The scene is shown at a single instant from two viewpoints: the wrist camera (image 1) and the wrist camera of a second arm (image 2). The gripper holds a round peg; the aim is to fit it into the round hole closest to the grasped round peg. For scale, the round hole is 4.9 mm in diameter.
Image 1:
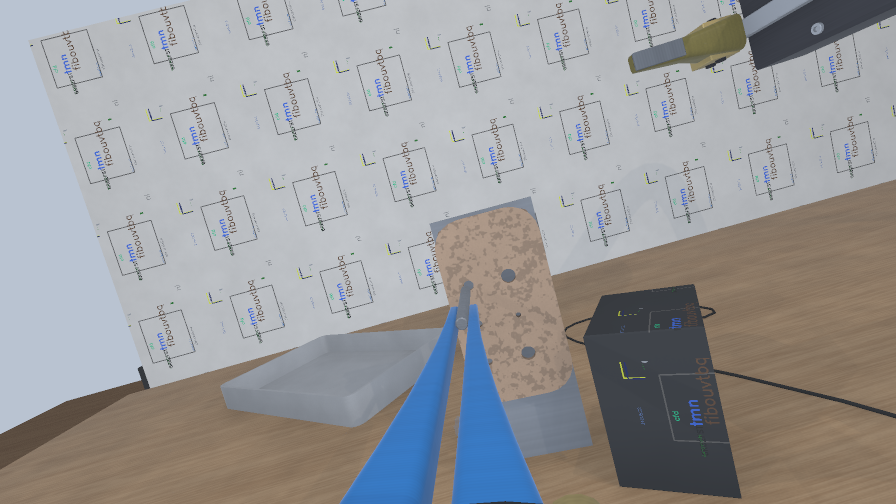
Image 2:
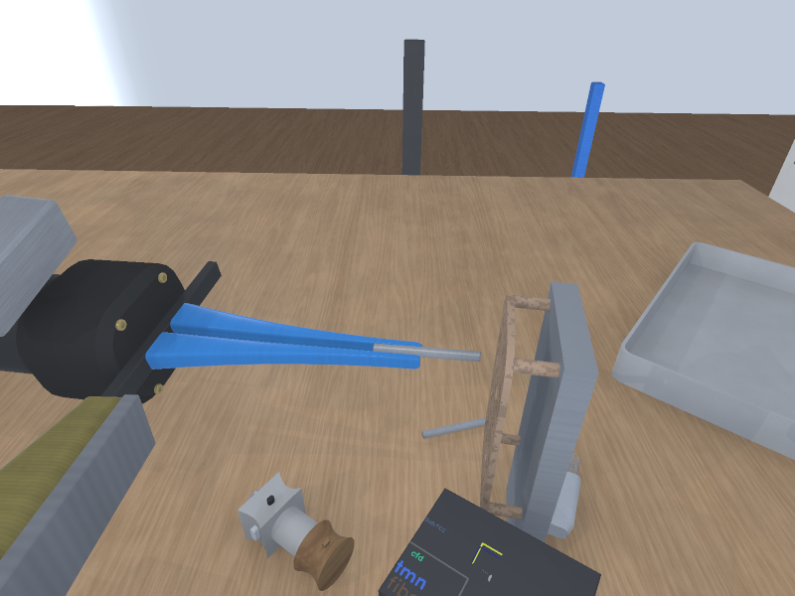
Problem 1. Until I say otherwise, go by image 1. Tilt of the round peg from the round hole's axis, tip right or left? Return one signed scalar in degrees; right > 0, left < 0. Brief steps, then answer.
Tip at [465, 290]
30 mm back along its center line: [463, 309]
If it were straight, that would be at [461, 306]
The difference has a component of 2.3 px right
At about 2.52 px/mm, that's 2.3 / 2.52 = 0.9 mm
Its rear end leans asin(0.9 / 30) = 2° that way, so its tip points left
So: -2
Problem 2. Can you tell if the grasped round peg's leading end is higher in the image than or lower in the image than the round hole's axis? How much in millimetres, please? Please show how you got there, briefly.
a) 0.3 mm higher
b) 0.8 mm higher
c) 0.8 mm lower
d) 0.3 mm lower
Tip at [465, 290], round hole at [468, 285]
Gap along the axis ≈ 7.1 mm
Pushed straight in, it lands at [466, 287]
Its miss has a component of 1.6 px down in the image
Scale that way ≈ 2.02 px/mm
Offset = 1.6 / 2.02 = 0.8 mm
So: c
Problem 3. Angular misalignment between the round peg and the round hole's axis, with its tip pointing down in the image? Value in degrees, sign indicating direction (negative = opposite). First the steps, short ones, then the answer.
Tip at [465, 290]
30 mm back along its center line: [463, 309]
If it were straight, that would be at [461, 306]
The difference has a component of 3.0 px down in the image
At about 2.46 px/mm, that's 3.0 / 2.46 = 1.2 mm
Its rear end leans asin(1.2 / 30) = 2° that way, so its tip points up in the image
So: -2
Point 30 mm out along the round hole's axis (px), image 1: [464, 300]
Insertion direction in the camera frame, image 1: [0.10, -0.12, 0.99]
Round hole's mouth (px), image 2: [497, 359]
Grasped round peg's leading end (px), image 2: [480, 356]
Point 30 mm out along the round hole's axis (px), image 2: [428, 351]
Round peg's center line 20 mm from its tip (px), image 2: [434, 353]
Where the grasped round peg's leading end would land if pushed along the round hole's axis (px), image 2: [497, 358]
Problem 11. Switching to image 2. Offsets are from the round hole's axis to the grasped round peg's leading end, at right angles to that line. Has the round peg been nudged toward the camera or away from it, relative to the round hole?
Away from it
